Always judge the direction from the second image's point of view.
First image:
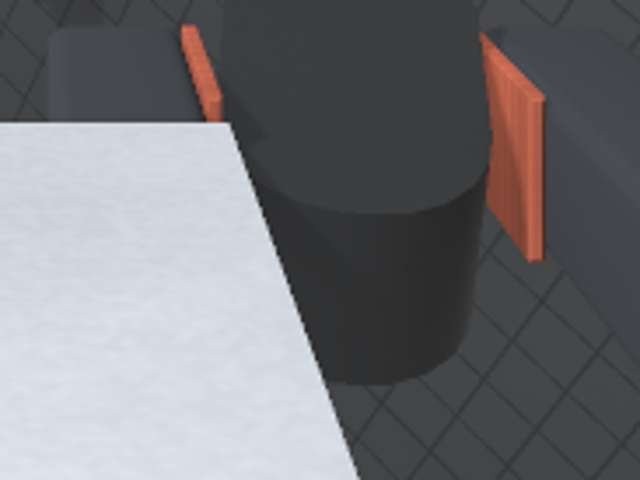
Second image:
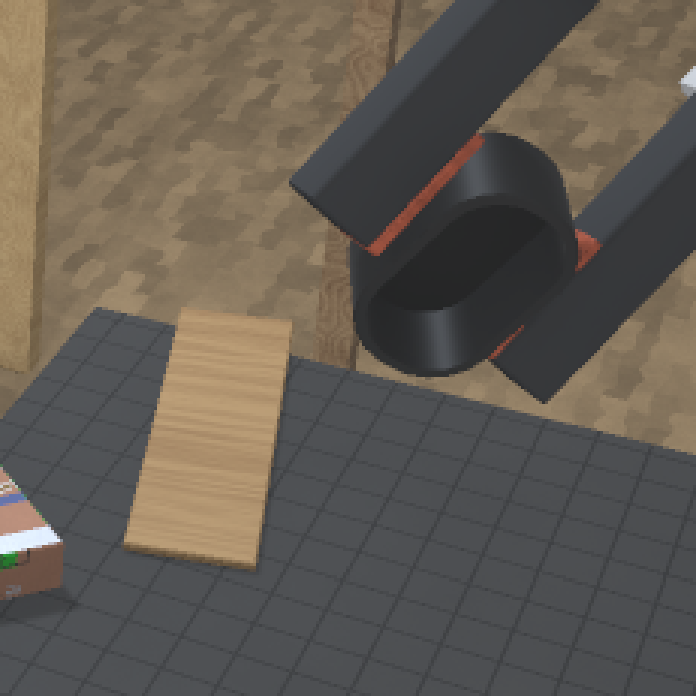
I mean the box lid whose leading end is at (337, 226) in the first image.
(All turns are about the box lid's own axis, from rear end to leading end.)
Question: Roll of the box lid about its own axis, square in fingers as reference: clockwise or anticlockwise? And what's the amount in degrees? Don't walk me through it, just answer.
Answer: Anticlockwise, 8°
